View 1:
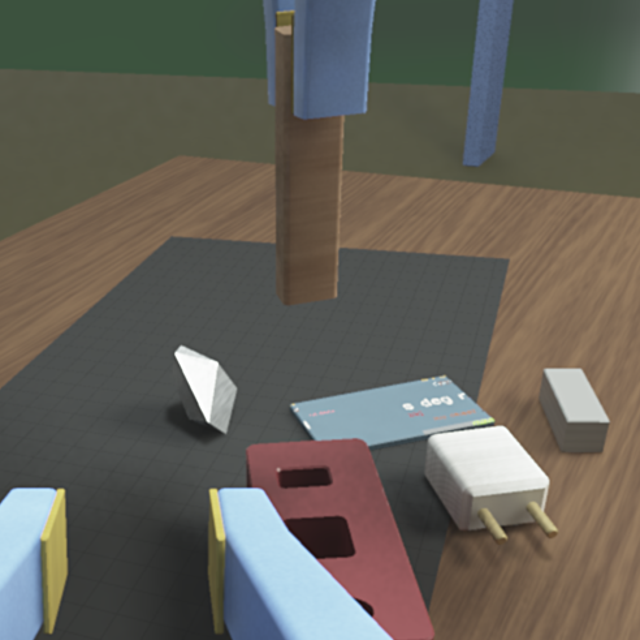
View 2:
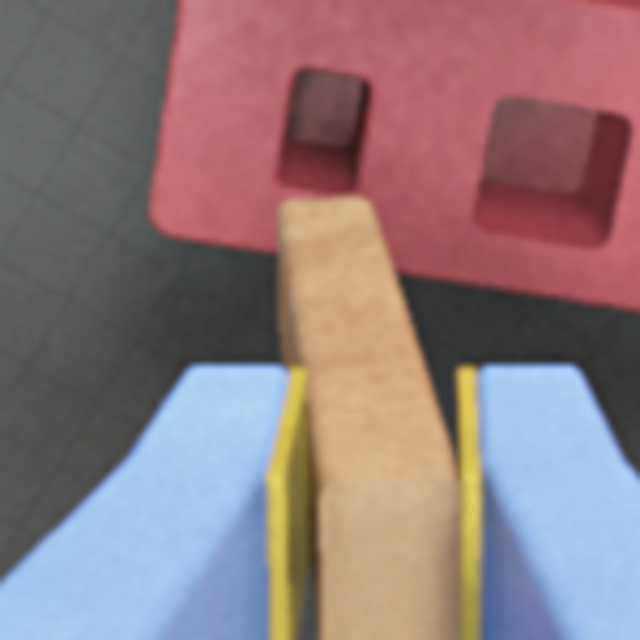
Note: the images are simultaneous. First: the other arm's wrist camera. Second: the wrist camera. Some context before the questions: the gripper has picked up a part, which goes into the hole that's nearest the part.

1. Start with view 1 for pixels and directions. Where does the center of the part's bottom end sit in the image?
(305, 294)
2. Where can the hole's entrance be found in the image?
(303, 476)
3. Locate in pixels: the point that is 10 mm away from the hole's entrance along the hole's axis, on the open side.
(304, 453)
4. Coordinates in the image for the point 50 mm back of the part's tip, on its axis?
(308, 134)
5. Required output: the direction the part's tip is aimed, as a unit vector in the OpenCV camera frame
[0.08, 0.81, 0.58]
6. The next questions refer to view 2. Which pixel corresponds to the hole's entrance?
(324, 135)
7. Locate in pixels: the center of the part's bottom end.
(326, 273)
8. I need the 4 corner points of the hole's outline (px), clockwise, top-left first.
(295, 68), (374, 82), (353, 200), (275, 188)
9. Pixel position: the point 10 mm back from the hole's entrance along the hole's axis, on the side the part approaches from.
(324, 151)
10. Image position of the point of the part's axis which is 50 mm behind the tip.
(363, 441)
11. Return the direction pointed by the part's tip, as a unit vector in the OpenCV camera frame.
[-0.12, -0.29, 0.95]
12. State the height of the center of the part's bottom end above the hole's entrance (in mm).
70 mm
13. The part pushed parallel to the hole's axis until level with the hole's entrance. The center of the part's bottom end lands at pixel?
(325, 135)
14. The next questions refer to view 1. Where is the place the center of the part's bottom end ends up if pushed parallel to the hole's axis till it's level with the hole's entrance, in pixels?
(304, 476)
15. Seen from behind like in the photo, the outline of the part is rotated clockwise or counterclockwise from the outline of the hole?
counterclockwise
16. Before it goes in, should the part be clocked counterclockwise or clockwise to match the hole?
clockwise
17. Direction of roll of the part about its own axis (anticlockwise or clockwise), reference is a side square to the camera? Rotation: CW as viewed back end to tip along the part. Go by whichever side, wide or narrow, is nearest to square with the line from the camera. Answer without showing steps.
anticlockwise
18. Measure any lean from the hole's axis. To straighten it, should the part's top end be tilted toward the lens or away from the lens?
Away from the lens, 4 degrees.
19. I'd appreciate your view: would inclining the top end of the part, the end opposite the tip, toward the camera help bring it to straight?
No
